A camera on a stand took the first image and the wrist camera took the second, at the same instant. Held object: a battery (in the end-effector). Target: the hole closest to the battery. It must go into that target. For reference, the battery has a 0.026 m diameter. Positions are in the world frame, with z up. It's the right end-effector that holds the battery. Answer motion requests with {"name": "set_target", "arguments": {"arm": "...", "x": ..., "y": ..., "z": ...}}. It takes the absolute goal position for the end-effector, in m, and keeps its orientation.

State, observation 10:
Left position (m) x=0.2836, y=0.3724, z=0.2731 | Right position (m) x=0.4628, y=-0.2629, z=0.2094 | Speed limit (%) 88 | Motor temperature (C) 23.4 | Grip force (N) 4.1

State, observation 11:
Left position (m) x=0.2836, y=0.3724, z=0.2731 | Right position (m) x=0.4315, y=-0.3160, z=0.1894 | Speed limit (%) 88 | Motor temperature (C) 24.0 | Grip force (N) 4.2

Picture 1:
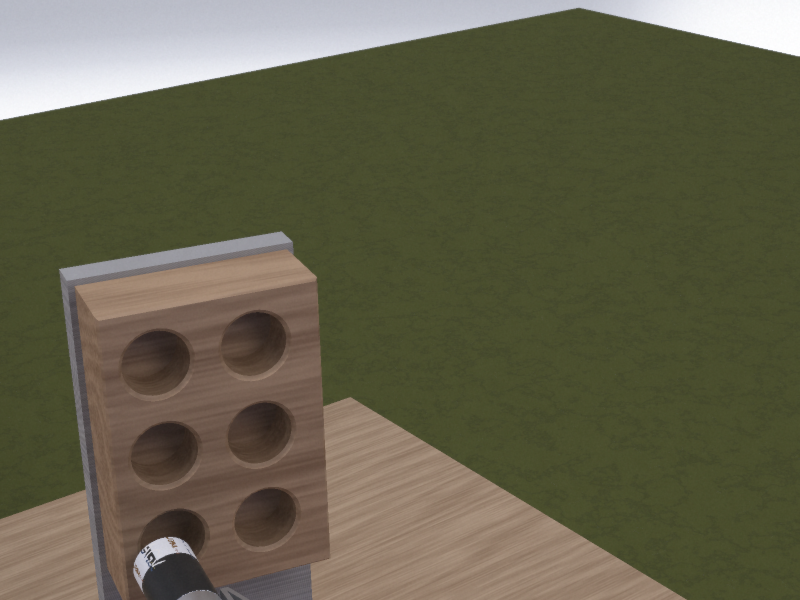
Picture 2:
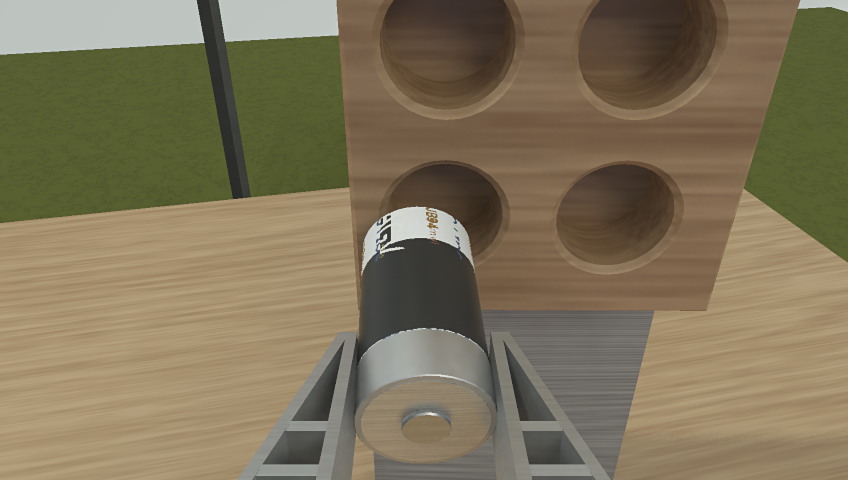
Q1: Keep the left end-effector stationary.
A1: {"name": "set_target", "arguments": {"arm": "left", "x": 0.2836, "y": 0.3724, "z": 0.2731}}
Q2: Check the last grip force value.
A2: 4.2 N
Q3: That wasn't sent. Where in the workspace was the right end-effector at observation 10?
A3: x=0.4628, y=-0.2629, z=0.2094
